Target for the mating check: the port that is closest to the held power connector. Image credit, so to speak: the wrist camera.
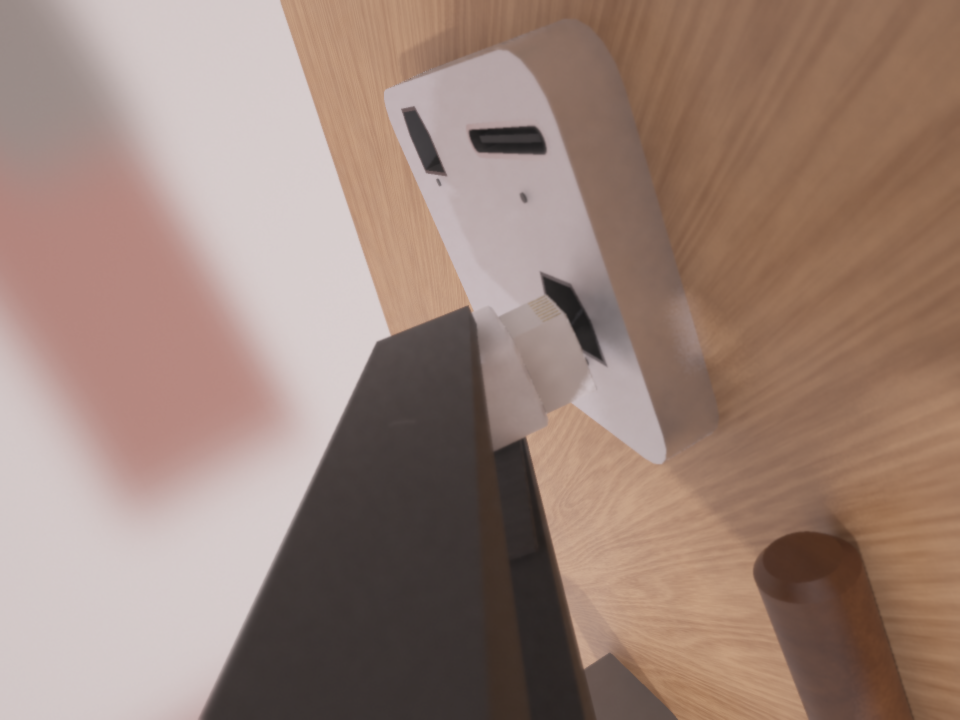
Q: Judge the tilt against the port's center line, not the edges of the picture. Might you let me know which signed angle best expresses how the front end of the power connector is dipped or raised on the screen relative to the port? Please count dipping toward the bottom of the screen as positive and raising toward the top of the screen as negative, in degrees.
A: +4°

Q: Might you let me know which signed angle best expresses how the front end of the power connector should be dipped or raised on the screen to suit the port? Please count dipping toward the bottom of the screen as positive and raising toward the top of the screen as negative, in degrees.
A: -4°

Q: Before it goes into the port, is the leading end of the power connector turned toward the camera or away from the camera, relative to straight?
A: toward

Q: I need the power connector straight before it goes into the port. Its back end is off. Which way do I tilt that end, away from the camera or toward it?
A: Toward the camera.

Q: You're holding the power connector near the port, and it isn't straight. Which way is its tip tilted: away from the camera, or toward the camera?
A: toward

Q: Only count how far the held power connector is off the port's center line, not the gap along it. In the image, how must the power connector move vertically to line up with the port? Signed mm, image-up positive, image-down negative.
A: +3.6 mm

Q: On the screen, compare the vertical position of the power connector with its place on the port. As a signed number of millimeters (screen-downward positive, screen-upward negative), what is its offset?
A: +3.6 mm

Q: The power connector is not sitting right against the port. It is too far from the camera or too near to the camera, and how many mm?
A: Too near to the camera, by 5.1 mm.

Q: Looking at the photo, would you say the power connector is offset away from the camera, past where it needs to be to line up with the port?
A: No

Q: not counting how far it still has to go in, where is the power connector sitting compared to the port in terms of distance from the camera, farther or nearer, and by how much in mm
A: nearer, 5.1 mm
